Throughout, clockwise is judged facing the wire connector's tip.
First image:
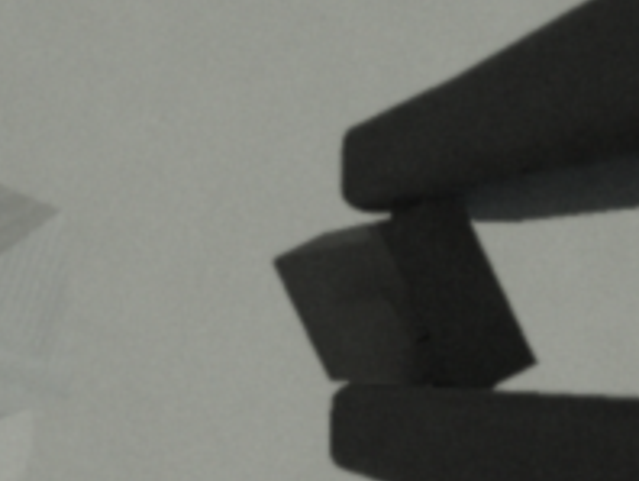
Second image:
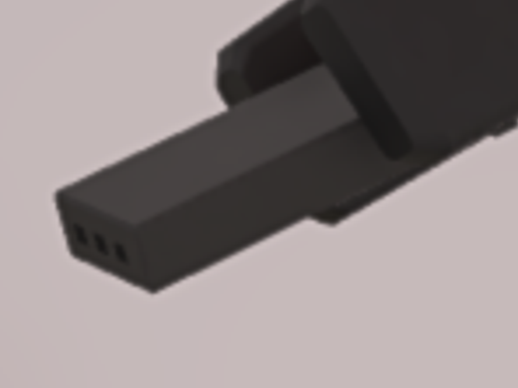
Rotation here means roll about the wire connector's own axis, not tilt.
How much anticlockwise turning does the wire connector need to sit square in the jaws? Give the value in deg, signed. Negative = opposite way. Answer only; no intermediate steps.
+29
